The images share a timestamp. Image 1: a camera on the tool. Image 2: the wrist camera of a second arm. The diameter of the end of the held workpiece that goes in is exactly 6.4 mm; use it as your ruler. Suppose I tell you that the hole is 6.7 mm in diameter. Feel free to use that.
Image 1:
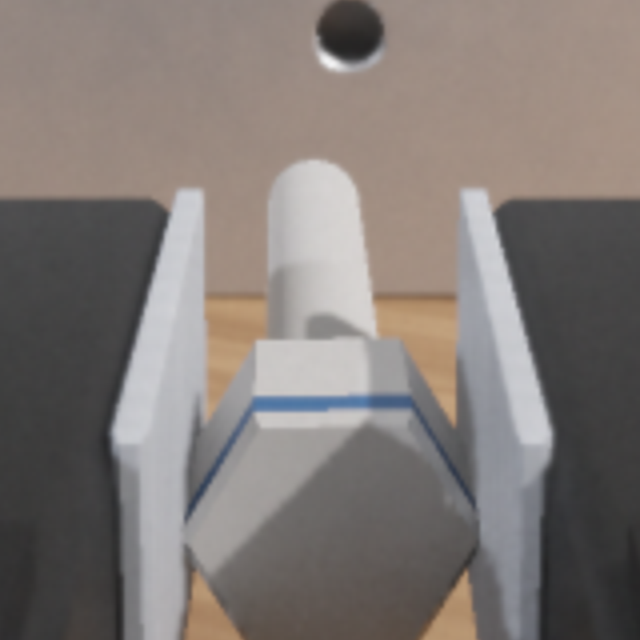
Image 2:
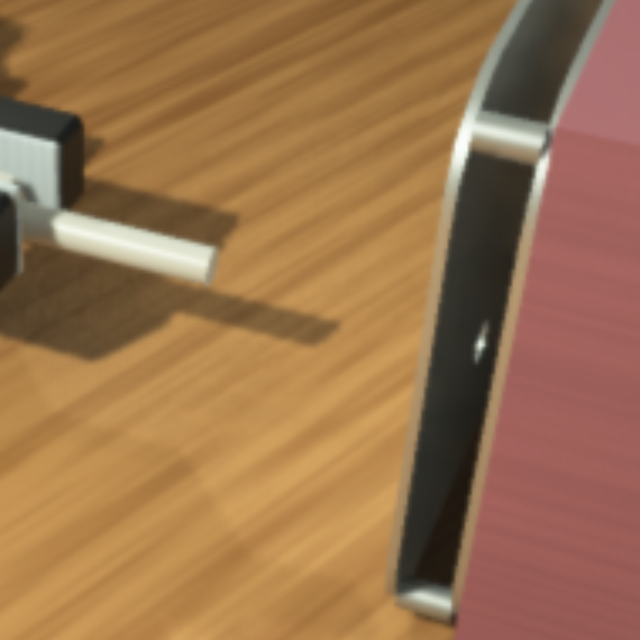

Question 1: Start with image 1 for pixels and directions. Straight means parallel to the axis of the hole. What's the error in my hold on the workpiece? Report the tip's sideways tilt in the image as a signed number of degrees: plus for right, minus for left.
-2°
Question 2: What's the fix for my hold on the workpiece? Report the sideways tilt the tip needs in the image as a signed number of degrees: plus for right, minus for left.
2°
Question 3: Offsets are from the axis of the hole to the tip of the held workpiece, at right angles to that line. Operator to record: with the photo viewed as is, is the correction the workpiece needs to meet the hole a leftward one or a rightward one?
Rightward
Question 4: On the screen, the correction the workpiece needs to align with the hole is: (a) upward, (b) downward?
(a) upward
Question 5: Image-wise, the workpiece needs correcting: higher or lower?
Higher
